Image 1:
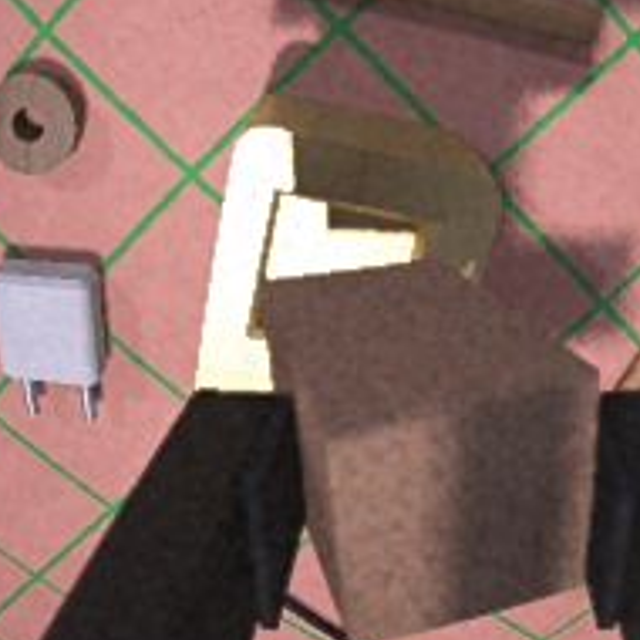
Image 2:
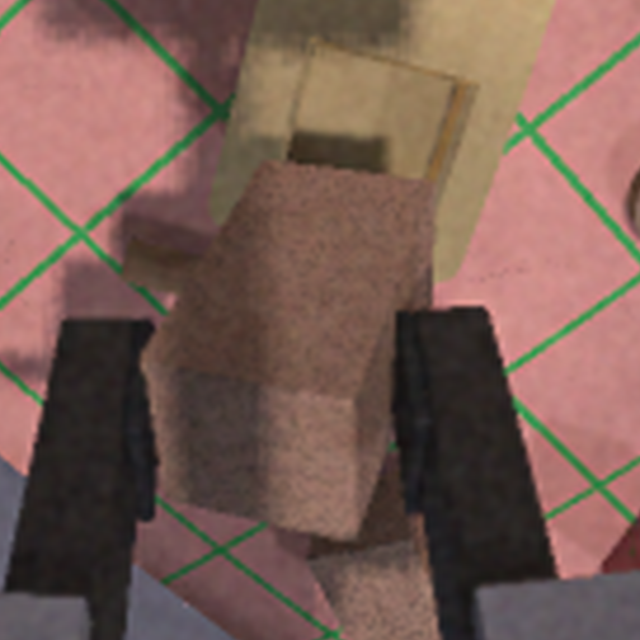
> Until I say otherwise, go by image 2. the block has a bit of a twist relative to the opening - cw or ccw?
ccw

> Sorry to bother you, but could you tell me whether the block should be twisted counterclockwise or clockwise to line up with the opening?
Clockwise

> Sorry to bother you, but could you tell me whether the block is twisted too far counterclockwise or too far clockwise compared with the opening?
Counterclockwise

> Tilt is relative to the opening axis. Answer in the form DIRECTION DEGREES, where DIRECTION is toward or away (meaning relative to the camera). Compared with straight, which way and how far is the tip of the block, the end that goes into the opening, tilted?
toward 9

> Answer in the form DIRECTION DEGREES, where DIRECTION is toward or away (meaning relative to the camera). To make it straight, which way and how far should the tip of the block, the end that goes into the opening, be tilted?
away 9

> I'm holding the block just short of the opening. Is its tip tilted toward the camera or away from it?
Toward the camera.

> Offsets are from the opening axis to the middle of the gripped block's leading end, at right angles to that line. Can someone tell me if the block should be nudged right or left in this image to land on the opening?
It should be nudged right.

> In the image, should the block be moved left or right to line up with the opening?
Right

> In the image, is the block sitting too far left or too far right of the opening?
Left

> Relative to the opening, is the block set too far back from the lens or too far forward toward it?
Too far back from the lens, 3.8 mm.

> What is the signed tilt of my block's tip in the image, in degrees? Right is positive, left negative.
12°
